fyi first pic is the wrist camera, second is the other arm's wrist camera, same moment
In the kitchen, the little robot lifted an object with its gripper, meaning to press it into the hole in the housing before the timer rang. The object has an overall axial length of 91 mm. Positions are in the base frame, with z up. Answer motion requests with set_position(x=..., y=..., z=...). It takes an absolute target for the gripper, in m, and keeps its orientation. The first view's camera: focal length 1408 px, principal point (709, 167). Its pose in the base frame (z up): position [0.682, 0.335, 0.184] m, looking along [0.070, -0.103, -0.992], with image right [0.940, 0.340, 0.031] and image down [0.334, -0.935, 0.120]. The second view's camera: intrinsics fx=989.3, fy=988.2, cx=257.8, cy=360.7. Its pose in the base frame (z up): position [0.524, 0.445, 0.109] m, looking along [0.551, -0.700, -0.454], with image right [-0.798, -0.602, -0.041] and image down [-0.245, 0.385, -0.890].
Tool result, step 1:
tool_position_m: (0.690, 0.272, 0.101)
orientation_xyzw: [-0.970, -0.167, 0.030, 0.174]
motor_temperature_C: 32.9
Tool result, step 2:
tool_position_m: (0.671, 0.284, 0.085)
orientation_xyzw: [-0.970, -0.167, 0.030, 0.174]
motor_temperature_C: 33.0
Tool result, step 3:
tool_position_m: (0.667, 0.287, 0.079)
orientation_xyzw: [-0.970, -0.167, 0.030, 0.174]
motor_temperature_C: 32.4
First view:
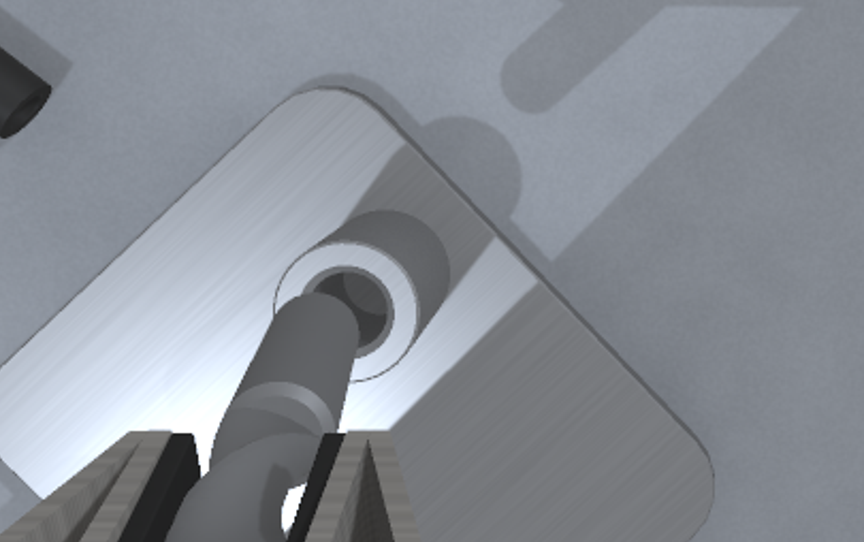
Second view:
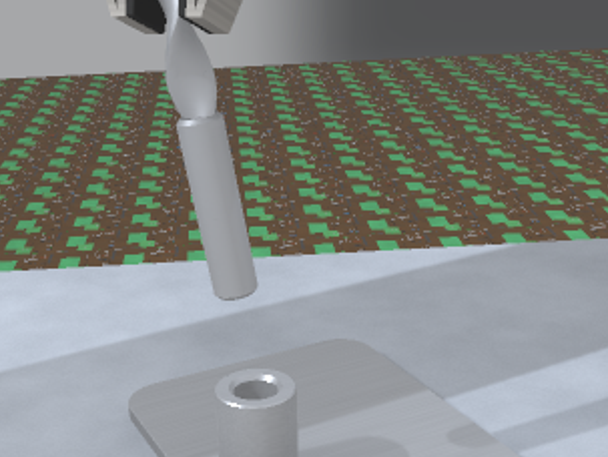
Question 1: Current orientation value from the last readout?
[-0.970, -0.167, 0.030, 0.174]

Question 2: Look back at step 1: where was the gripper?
(0.690, 0.272, 0.101)

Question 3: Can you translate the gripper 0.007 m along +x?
set_position(x=0.674, y=0.287, z=0.079)
